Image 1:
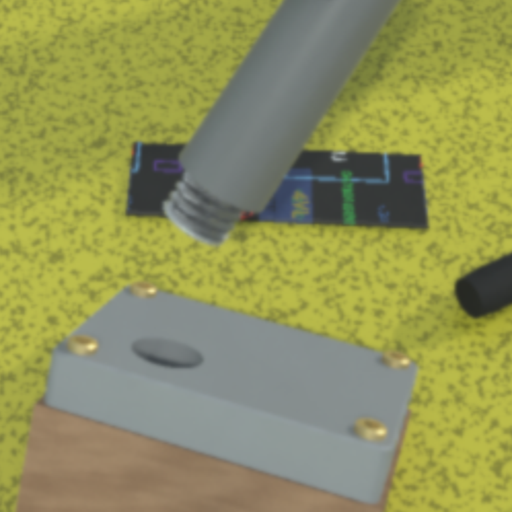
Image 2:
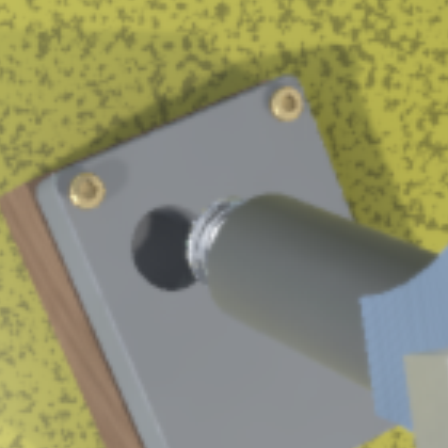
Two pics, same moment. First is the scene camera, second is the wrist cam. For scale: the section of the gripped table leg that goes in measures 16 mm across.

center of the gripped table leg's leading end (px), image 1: (192, 225)
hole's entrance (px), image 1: (167, 352)
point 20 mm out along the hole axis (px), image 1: (184, 269)
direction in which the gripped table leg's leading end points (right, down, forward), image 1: [-0.52, 0.80, 0.30]
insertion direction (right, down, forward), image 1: [-0.19, 0.95, 0.26]
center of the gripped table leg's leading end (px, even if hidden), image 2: (225, 242)
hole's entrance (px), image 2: (171, 247)
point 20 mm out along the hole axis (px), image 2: (212, 238)
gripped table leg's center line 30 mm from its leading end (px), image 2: (335, 292)
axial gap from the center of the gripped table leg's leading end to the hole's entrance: 31.2 mm
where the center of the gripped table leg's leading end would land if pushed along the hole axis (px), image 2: (159, 256)
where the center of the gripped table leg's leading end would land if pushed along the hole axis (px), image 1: (165, 357)

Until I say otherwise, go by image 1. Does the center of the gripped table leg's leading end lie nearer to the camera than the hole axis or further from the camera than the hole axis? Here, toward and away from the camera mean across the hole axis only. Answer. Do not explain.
nearer

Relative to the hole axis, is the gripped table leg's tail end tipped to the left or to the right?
right

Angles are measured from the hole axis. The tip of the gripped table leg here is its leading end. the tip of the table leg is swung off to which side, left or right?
left

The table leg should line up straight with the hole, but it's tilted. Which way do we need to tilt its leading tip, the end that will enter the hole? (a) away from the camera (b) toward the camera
b
